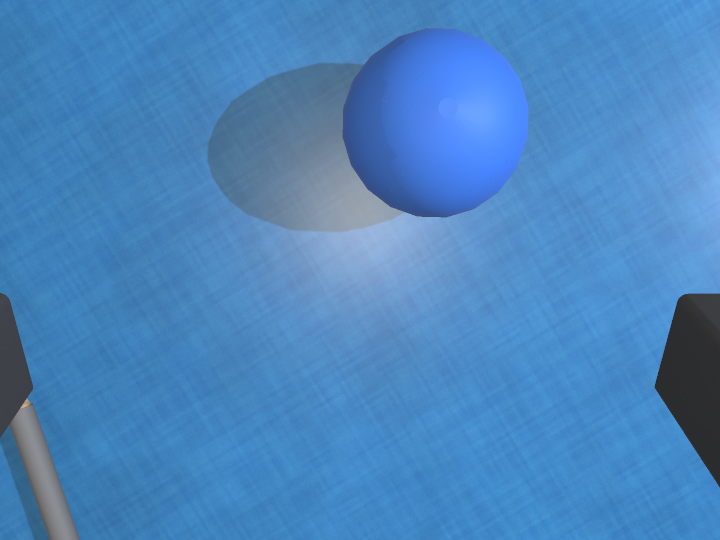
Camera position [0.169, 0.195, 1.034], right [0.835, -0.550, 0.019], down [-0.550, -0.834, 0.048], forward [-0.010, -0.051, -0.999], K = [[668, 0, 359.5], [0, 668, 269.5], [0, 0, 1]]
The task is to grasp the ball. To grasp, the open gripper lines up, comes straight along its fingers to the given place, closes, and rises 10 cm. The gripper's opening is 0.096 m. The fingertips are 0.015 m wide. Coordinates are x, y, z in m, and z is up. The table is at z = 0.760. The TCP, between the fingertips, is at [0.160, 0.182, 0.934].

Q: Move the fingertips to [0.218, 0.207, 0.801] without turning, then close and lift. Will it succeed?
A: Yes
